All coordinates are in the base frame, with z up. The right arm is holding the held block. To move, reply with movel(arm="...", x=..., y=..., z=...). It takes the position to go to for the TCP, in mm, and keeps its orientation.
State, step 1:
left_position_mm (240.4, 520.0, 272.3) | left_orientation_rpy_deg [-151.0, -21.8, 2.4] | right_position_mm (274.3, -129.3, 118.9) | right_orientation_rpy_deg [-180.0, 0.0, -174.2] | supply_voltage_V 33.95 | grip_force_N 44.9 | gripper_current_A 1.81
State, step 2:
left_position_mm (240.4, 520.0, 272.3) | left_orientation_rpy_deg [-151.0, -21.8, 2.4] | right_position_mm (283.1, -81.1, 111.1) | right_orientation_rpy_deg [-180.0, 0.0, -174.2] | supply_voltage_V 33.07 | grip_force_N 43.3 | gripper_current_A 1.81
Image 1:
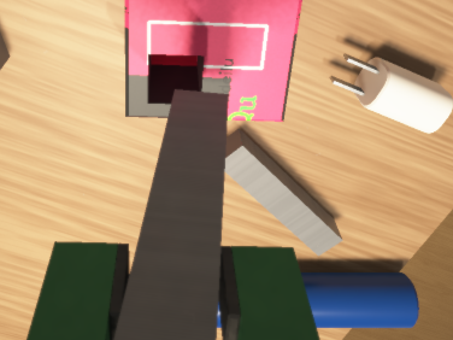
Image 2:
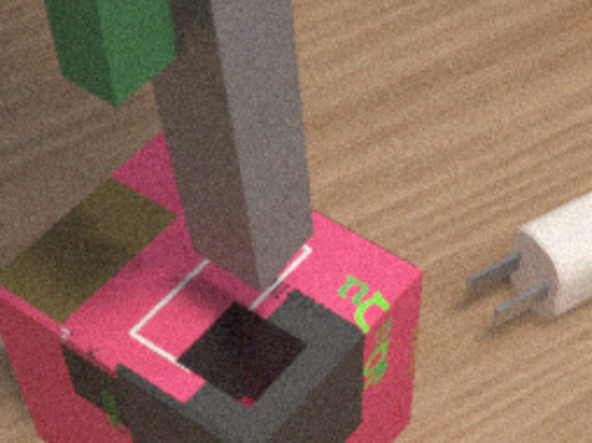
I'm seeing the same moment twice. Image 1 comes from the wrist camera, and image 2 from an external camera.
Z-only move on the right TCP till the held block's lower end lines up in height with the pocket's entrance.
movel(arm="right", x=283.1, y=-81.1, z=83.8)
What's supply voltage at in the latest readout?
33.07 V
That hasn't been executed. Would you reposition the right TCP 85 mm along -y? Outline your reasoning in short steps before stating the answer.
Now at (283.1, -81.1, 111.1)
Move by (0.0, -85.0, 0.0)
x: 283.1 + 0.0 = 283.1
y: -81.1 - 85.0 = -166.1
z: 111.1 + 0.0 = 111.1
Answer: movel(arm="right", x=283.1, y=-166.1, z=111.1)
